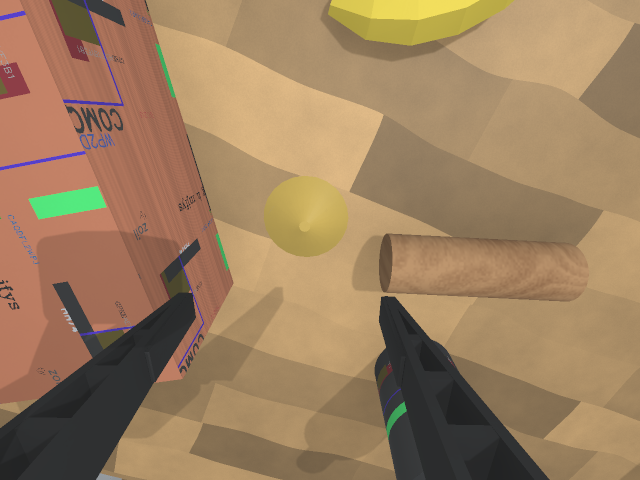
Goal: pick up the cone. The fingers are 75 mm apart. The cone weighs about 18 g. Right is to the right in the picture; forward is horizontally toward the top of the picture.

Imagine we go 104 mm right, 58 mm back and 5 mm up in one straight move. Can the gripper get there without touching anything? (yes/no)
yes
